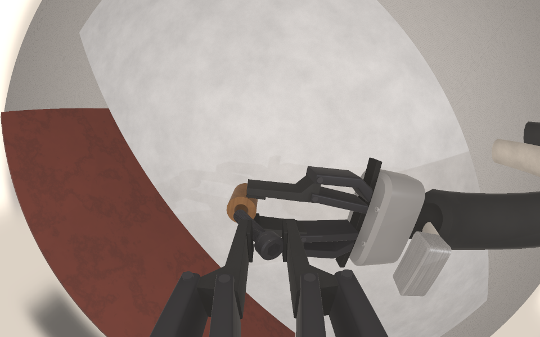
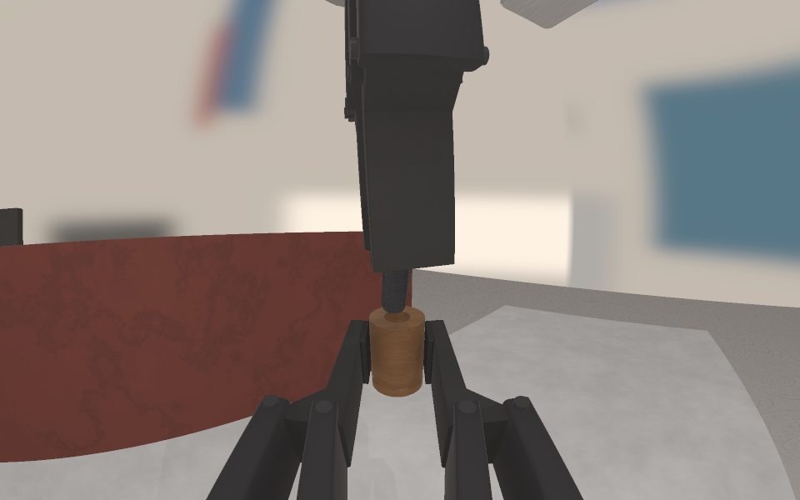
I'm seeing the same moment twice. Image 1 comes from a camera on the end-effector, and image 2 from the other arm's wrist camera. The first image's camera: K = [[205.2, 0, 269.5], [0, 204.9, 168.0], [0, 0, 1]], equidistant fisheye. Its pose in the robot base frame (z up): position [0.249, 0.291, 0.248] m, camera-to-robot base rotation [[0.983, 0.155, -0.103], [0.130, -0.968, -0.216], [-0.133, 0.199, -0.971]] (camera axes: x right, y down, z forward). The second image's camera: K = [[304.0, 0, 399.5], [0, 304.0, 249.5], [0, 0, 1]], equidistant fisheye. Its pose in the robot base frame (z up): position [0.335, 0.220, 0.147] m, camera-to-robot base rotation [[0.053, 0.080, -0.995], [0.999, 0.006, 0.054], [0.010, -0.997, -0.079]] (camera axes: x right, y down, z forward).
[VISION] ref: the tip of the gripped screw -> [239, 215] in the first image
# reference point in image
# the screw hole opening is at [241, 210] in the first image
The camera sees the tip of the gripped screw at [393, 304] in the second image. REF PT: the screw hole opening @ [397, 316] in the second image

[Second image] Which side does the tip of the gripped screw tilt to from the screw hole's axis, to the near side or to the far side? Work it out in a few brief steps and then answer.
If it were straight, the gripped screw would be seen about 67° from end-on
It's seen about 37° from end-on
Its rear end leans 67 - 37 = 30° to the near side, so its tip points to the far side
Answer: far side
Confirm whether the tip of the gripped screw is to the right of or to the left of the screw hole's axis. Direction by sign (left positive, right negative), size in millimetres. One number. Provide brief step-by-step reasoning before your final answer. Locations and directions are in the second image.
Tip at [393, 304], screw hole at [397, 316]
Gap along the axis ≈ 5.1 mm
Pushed straight in, it lands at [393, 315]
Its miss has a component of 3.6 px left
Scale that way ≈ 2.47 px/mm
Offset = 3.6 / 2.47 = 1.5 mm
Answer: +1.5
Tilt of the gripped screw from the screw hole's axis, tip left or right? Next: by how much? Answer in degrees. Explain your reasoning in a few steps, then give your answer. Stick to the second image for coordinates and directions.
Tip at [393, 304]
10 mm back along its center line: [395, 288]
If it were straight, that would be at [393, 280]
The difference has a component of 1.7 px right
At about 2.62 px/mm, that's 1.7 / 2.62 = 0.6 mm
Its rear end leans asin(0.6 / 10) = 3° that way, so its tip points left
Answer: left, 3°
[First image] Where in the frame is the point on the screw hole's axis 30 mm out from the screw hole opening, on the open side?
[235, 231]
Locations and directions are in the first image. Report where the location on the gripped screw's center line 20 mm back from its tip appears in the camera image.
[251, 227]
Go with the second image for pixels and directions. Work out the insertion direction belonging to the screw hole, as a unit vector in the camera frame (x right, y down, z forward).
[0.00, 0.97, 0.23]
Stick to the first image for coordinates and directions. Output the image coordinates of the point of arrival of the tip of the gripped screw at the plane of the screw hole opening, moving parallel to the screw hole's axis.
[240, 212]
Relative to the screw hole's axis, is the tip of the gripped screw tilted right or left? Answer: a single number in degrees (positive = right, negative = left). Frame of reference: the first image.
-29
